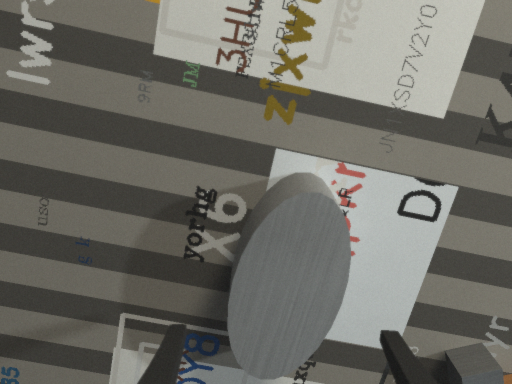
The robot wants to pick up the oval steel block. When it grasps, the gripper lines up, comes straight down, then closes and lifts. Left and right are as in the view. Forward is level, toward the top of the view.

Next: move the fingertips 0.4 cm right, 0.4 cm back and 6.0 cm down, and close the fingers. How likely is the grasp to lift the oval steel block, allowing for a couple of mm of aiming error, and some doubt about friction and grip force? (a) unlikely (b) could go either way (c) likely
c
